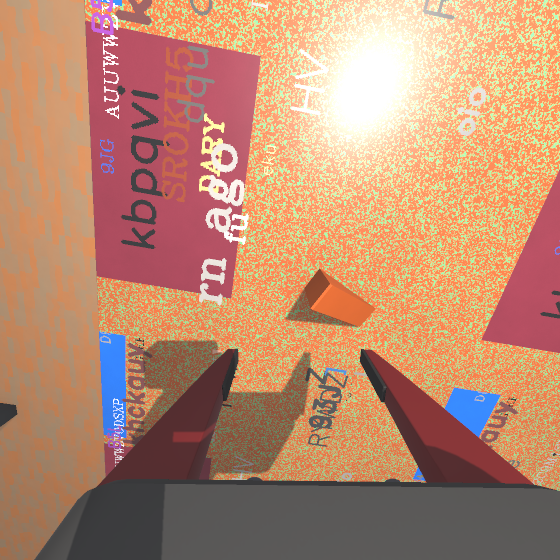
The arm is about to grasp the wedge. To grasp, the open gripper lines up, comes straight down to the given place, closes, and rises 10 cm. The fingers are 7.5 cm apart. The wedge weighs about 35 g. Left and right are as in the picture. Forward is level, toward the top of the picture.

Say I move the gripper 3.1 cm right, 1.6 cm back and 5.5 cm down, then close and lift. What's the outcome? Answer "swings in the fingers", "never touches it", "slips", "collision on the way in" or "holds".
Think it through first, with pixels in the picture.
Open fingertips: [286, 333] and [373, 334]
Their height above the table: 2.1 cm
Way in: clear.
Between the pads: nothing. They close 0.8 cm to the side of it.
Answer: never touches it
